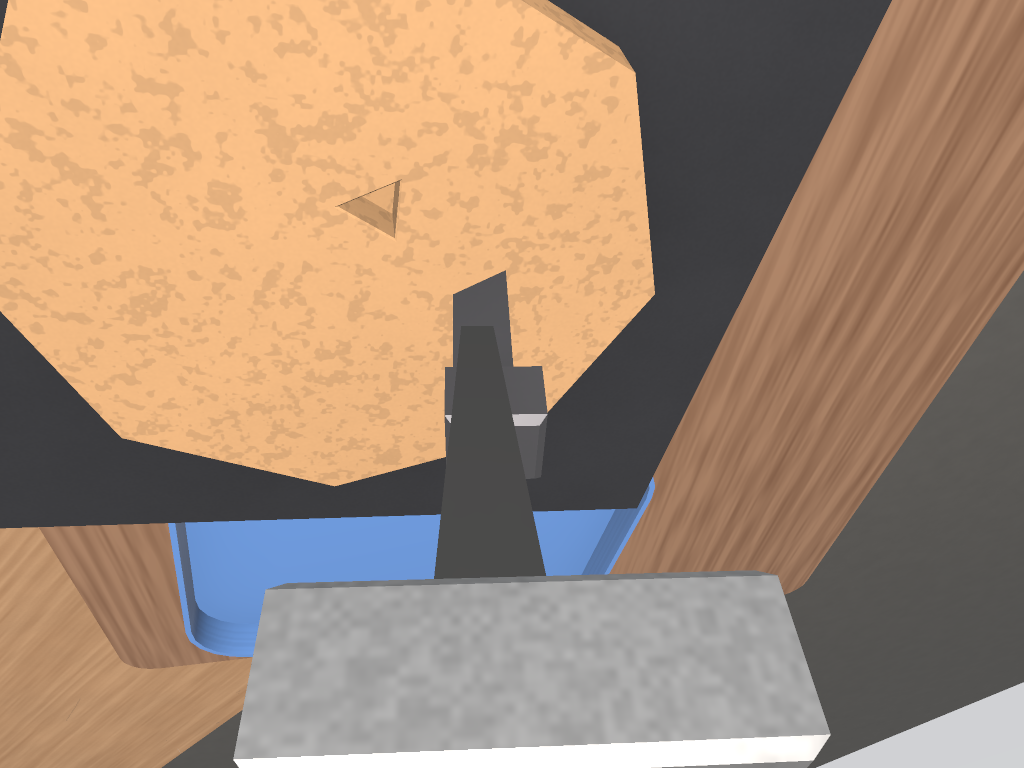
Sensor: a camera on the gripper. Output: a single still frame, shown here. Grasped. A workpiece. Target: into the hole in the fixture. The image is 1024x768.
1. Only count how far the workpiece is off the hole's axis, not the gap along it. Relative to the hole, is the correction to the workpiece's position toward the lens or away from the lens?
Toward the lens
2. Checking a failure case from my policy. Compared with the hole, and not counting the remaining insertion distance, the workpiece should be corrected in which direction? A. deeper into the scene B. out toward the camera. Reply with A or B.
B
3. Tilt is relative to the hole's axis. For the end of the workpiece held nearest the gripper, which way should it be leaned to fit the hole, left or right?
right
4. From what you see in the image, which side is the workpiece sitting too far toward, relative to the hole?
The right
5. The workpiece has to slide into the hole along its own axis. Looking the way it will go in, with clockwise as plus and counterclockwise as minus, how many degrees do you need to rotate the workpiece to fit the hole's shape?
+8.4°
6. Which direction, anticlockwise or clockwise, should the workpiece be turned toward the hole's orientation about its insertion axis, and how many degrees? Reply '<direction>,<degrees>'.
clockwise,8.4
